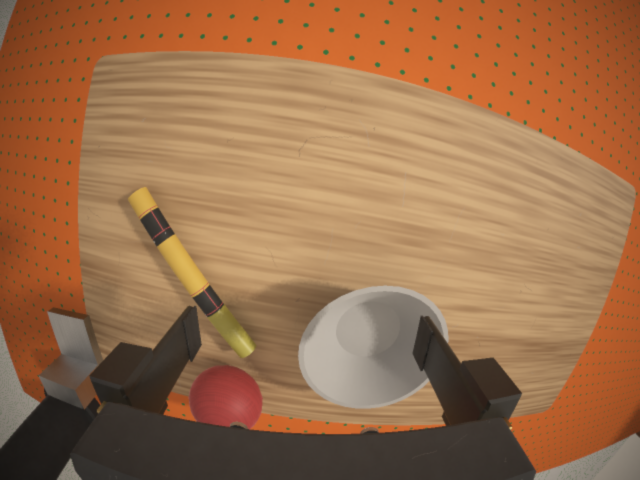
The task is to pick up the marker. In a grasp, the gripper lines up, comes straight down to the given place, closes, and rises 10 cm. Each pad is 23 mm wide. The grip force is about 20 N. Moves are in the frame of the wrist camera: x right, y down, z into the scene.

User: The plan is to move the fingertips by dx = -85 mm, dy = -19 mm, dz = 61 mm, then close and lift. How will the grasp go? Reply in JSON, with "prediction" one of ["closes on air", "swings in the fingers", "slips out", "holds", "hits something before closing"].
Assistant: {"prediction": "holds"}
